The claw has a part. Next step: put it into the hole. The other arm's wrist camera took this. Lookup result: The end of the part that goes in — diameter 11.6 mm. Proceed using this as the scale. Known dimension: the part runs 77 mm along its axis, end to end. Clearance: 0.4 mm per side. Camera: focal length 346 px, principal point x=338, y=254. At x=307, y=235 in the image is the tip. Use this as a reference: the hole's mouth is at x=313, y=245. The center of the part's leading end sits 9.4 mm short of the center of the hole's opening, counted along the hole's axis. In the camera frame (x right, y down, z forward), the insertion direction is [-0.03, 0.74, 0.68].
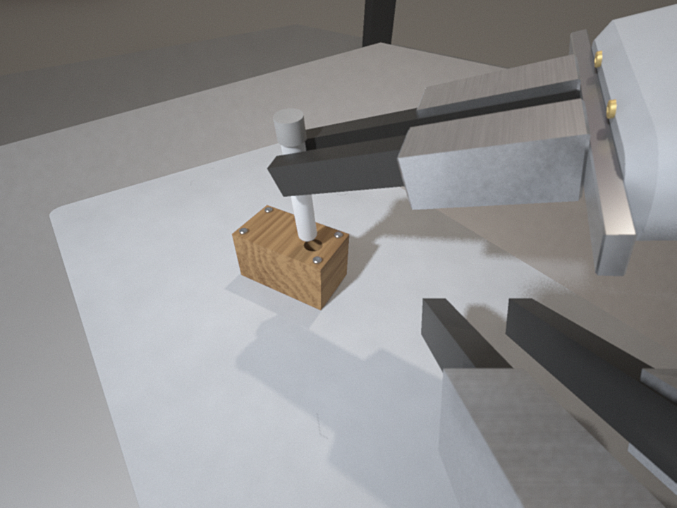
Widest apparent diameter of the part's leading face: 17 px
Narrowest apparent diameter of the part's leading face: 12 px
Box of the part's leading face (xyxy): [299, 229, 316, 241]
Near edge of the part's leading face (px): x=308, y=241
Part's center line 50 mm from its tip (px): x=296, y=167
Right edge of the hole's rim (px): x=322, y=244
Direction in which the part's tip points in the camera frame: [0.05, 0.65, 0.76]
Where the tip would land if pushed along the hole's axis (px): x=308, y=246

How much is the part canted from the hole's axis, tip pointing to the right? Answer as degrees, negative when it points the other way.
5

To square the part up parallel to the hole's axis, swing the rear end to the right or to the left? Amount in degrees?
Right, 5 deg

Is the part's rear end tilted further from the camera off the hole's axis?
No

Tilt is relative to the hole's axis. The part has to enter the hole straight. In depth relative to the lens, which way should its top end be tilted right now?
Away from the lens
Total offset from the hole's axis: 3.4 mm
